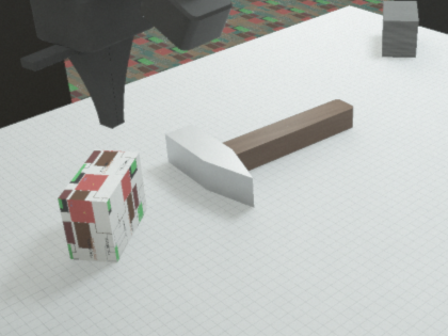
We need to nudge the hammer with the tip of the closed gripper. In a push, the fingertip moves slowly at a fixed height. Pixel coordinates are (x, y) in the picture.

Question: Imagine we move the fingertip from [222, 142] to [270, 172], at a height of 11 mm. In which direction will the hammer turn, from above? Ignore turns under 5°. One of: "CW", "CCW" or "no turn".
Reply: CW
